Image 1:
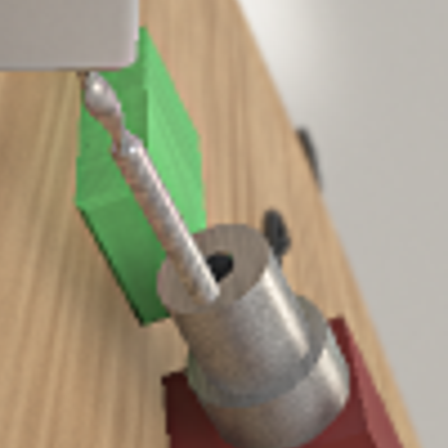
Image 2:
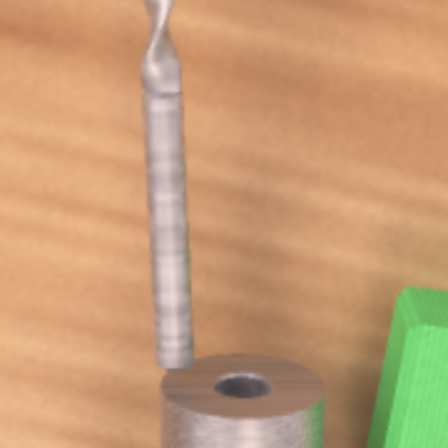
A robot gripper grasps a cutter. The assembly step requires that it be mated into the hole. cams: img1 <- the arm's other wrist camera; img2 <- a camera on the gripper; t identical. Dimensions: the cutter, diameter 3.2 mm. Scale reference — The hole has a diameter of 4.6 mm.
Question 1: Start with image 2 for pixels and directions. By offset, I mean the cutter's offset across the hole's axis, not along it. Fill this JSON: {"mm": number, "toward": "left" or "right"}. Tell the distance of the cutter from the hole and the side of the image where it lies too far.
{"mm": 6, "toward": "left"}

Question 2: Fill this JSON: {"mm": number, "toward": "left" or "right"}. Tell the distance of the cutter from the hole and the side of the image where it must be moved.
{"mm": 6, "toward": "right"}

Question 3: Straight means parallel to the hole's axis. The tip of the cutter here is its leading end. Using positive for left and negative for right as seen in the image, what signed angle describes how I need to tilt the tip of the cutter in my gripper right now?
3°

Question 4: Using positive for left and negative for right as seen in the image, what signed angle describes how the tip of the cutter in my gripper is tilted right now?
-3°
